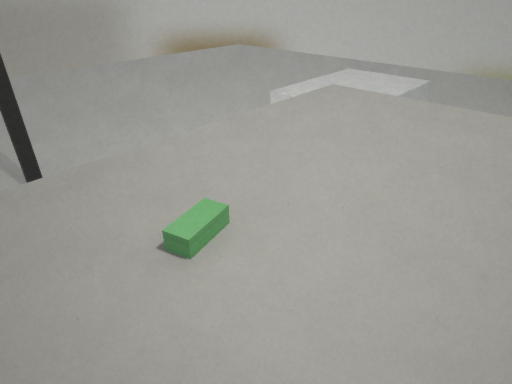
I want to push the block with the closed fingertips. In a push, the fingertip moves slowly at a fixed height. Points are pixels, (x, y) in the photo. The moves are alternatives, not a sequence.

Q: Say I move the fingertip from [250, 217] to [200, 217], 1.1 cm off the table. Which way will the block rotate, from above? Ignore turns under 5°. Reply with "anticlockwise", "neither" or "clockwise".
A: anticlockwise

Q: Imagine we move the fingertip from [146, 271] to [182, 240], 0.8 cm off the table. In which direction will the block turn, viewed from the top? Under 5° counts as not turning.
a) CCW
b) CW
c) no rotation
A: c

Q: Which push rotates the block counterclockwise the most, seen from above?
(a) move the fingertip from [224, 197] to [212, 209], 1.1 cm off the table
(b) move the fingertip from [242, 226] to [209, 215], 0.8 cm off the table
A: (b)

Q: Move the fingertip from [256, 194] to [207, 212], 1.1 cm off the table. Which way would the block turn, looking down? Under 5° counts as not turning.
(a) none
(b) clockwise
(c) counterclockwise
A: c

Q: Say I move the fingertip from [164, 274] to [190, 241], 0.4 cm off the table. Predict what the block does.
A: It slides along with almost no turn.

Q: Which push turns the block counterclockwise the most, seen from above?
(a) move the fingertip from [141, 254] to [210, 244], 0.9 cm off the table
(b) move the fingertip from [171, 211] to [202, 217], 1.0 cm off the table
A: (a)
